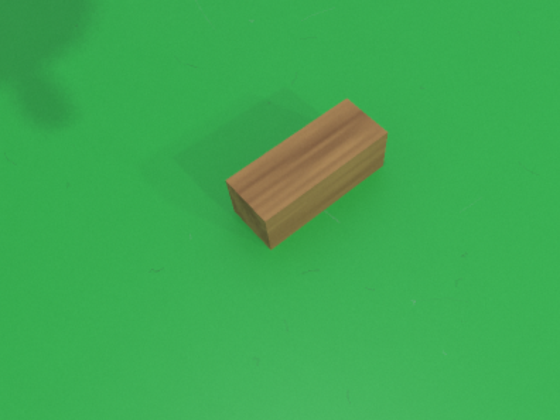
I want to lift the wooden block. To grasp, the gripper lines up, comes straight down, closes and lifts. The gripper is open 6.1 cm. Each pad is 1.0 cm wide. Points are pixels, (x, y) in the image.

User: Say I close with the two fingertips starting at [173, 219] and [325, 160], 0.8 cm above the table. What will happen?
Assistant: A finger hits the wooden block on the way in.
